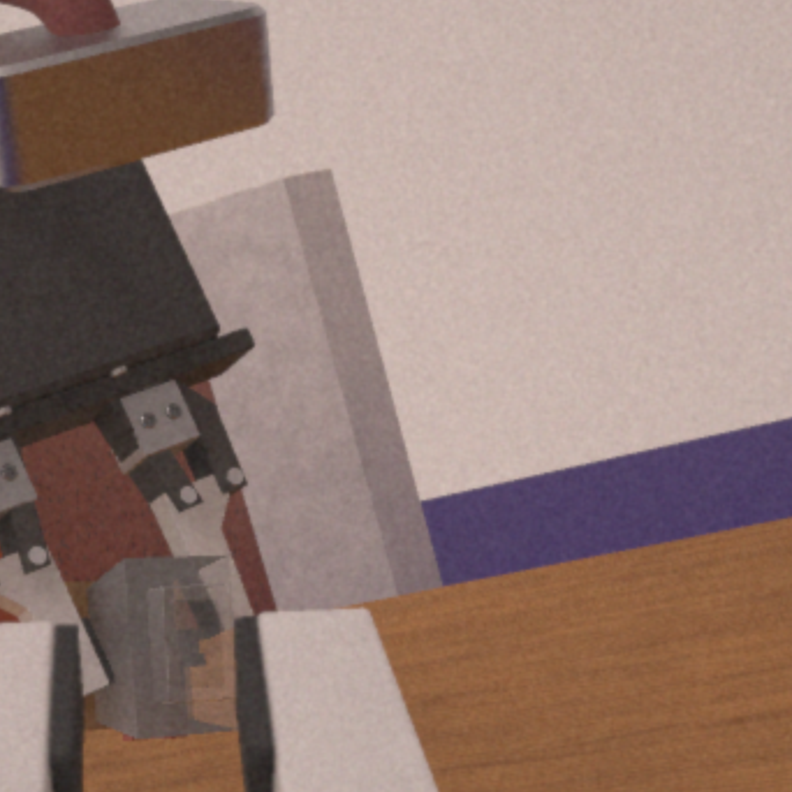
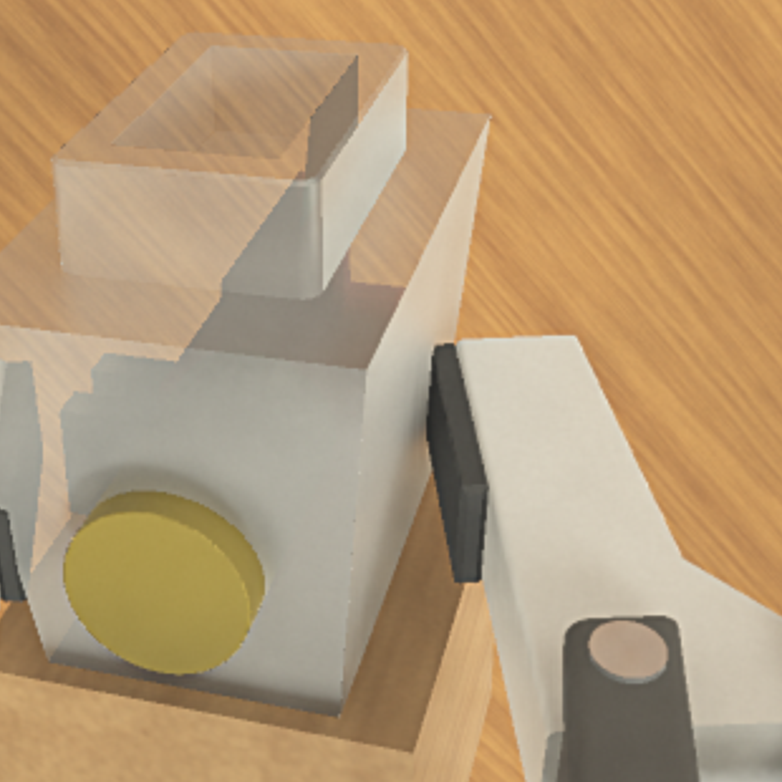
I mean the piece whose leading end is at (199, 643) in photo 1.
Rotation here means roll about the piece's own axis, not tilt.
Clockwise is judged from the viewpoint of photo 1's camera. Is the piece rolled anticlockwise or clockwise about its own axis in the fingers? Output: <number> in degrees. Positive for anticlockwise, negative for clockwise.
-19
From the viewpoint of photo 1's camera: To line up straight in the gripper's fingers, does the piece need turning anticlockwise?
yes
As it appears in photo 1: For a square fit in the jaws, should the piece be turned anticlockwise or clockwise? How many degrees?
19° anticlockwise
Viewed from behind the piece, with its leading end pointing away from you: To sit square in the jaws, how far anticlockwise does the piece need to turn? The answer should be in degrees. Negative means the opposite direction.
-19
